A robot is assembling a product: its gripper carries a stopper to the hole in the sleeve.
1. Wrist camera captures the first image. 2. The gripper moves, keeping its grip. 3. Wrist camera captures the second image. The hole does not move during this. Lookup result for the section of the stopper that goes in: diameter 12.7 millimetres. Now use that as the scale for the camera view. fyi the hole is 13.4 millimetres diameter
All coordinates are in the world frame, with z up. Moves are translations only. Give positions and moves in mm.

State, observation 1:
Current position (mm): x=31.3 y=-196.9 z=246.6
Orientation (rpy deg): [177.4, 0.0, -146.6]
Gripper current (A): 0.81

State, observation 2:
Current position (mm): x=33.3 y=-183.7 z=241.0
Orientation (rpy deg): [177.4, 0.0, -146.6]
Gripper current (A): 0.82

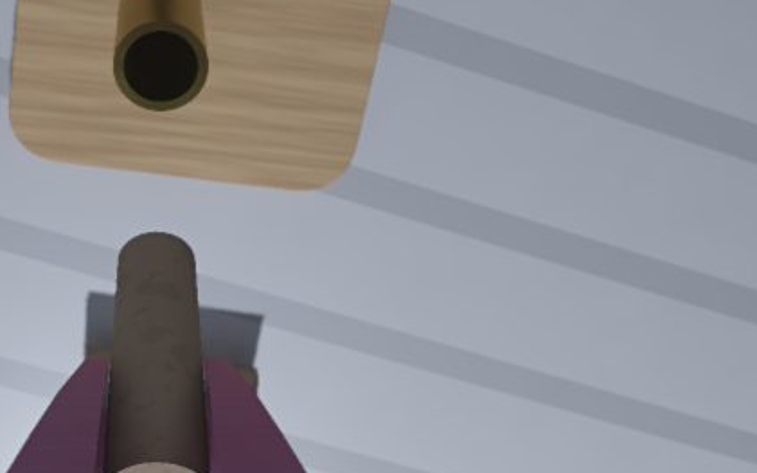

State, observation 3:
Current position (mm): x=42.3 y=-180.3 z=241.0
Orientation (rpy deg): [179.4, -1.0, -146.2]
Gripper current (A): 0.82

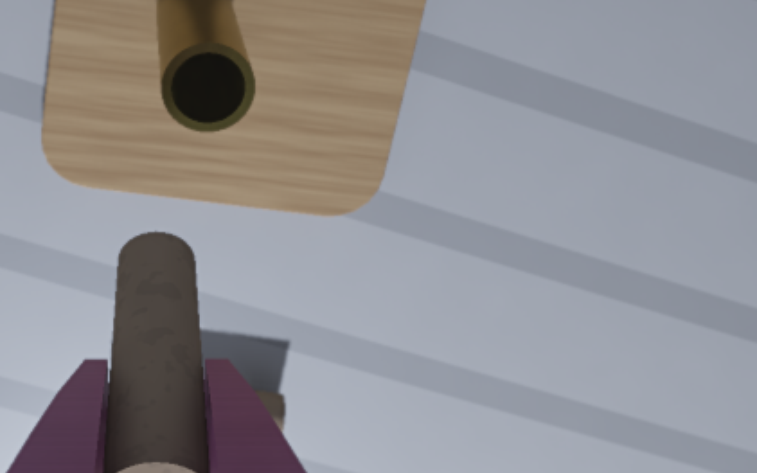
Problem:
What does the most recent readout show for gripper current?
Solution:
0.82 A
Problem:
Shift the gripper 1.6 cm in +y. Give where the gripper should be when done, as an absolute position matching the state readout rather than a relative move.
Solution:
x=42.3 y=-164.3 z=241.0
